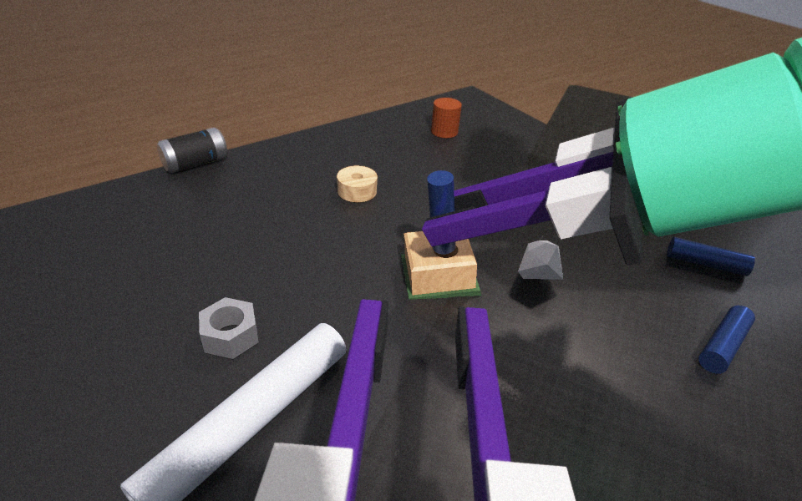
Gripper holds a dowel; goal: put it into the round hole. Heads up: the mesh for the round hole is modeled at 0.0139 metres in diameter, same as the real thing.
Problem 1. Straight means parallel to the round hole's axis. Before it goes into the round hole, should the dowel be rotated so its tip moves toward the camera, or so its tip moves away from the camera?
It should be rotated so its tip moves toward the camera.
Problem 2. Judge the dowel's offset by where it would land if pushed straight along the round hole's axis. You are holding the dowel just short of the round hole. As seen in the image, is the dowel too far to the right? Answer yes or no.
No
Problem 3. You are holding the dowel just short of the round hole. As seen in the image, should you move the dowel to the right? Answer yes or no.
Yes
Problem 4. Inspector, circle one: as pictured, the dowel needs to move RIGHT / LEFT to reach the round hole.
Right
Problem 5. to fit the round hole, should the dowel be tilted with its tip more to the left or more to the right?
left
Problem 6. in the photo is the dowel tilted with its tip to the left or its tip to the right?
right
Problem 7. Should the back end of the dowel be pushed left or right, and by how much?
Right, 3°
